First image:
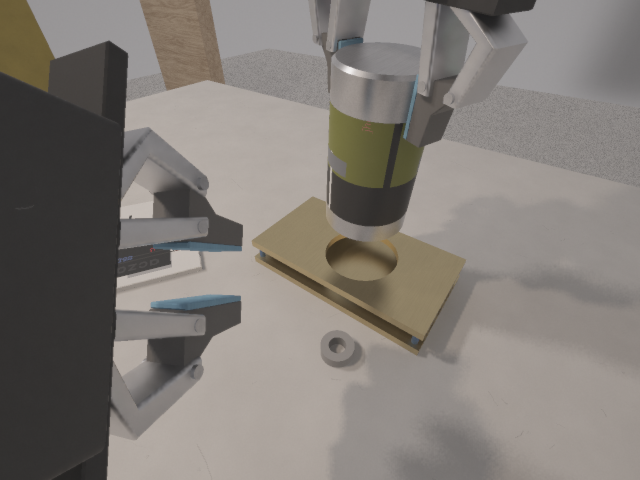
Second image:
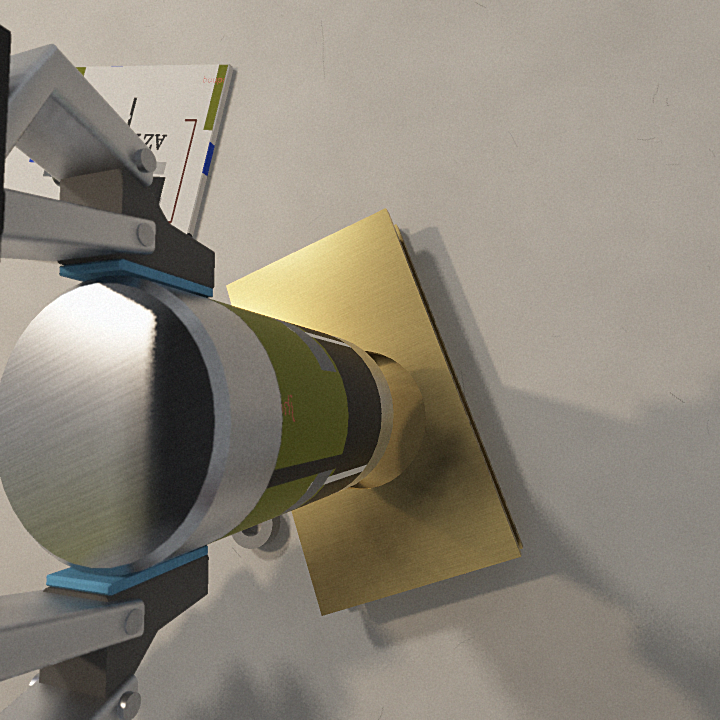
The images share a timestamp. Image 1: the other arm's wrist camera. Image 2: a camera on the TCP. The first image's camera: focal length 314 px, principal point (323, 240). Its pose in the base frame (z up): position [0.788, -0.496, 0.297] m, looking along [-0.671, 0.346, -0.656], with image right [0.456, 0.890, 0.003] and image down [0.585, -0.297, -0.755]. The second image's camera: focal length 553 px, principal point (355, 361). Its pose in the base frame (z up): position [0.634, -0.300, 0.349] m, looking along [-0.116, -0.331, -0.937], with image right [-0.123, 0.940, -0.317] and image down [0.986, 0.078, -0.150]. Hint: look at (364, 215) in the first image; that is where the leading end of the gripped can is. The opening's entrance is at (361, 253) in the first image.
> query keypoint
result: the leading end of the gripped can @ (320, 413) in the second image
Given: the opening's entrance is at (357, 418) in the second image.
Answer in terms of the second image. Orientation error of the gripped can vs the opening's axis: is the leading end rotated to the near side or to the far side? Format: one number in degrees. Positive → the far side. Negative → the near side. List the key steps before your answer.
If it were straight, the gripped can would be seen about 22° from end-on
It's seen about 24° from end-on
Its tail end leans 24 - 22 = 2° to the far side, so its leading end points to the near side
Final answer: -2
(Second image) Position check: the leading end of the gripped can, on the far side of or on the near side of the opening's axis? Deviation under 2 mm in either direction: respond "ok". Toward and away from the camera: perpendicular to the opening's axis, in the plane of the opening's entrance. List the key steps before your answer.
The second image: leading end at (320, 413), opening at (357, 418)
The first image: leading end at (364, 215), opening at (361, 253)
Let g be the gap along the axis, d the offset away from the second image's camera, and s the offset downward in the second image
s ≈ 0.3 mm
In the second image it looks 14.4 mm out along the axis: 0.32 g + 0.95 d = 14.4
In the first image it looks 28.8 mm out along the axis: 0.73 g - 0.38 d - 0.56 s = 28.8
Solving: g = 40.5 mm, d = 1.5 mm
Final answer: ok
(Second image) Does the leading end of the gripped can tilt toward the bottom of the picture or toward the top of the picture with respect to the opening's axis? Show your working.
Leading end at (320, 413)
50 mm back along its center line: (251, 416)
If it were straight, that would be at (255, 402)
The difference has a component of 14.0 px toward the bottom of the picture
At about 3.43 px/mm, that's 14.0 / 3.43 = 4.1 mm
Its tail end leans asin(4.1 / 50) = 5° that way, so its leading end points toward the top of the picture
Final answer: Up
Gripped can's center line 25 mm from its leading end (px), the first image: (368, 189)
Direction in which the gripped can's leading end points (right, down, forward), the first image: [-0.02, 0.70, 0.71]
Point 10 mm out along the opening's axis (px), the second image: (350, 417)
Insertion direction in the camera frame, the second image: [0.32, 0.15, 0.94]
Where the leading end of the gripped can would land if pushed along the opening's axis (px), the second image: (354, 419)
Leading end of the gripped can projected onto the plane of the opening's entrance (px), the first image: (360, 254)
